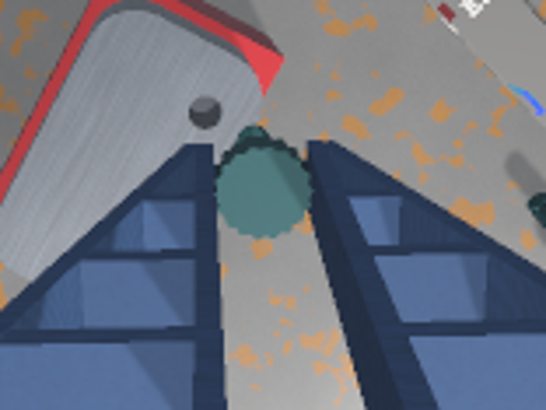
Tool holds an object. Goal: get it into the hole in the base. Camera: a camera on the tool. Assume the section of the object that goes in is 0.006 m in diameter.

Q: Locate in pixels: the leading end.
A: [253, 140]
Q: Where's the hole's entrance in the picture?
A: [205, 112]
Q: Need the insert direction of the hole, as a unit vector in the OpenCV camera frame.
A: [-0.05, -0.24, 0.97]
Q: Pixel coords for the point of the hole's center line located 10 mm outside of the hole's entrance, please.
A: [209, 126]
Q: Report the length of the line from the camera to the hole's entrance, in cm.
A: 18.6 cm
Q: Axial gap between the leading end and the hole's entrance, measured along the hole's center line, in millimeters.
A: Hard to tell at this size: probably 18 to 37 mm. A closer look would settle it.
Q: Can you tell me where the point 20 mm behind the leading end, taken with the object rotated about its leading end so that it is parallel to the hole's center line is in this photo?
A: [269, 179]
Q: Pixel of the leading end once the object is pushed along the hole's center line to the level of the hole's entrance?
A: [237, 101]
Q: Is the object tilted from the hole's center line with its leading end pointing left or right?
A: Right
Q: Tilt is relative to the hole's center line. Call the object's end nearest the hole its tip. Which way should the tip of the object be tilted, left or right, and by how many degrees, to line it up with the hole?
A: Left, 4 degrees
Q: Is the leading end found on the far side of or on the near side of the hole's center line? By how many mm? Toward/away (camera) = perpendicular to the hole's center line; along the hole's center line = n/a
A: Near side, 0.2 mm
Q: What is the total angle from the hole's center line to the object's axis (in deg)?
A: 4°
